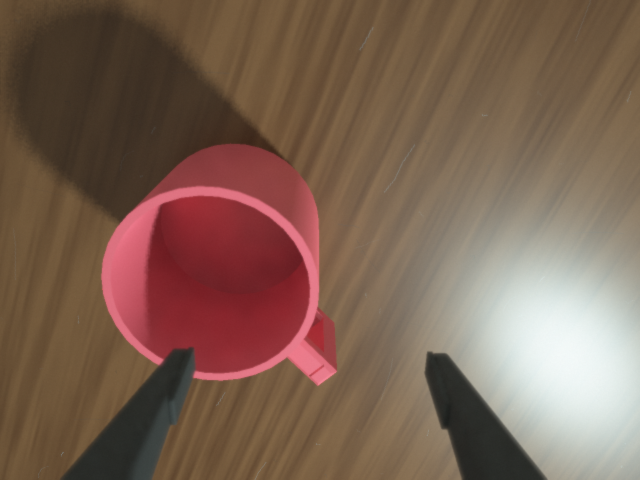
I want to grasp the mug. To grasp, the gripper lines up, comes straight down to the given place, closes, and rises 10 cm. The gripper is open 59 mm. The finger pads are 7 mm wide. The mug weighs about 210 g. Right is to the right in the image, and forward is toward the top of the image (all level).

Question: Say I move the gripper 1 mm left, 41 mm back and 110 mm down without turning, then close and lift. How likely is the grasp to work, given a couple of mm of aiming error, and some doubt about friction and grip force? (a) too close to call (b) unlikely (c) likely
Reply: c

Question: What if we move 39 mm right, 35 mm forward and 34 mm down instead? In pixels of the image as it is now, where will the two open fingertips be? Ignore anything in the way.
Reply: [345, 187] and [547, 191]

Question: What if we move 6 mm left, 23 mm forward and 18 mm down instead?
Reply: [179, 248] and [395, 252]

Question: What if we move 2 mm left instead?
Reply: [187, 358] and [417, 362]
